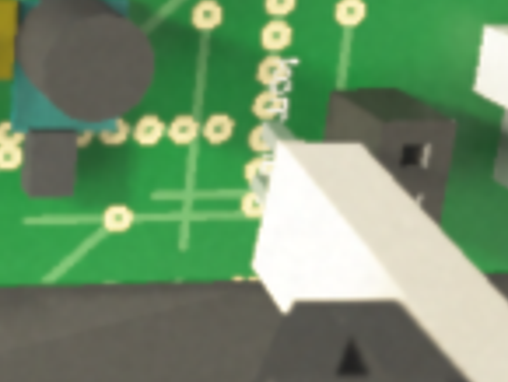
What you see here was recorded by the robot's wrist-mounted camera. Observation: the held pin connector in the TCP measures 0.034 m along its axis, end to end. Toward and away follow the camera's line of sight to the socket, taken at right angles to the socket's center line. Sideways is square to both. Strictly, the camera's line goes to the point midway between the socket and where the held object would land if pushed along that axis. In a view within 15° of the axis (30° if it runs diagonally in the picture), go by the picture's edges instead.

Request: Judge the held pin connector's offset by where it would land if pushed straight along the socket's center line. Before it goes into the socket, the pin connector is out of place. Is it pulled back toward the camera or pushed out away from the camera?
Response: Pulled back
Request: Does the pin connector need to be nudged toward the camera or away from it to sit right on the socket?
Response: Away from it
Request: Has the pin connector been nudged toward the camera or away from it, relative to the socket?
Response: Toward it
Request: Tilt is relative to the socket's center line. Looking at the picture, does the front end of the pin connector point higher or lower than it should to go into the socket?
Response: higher
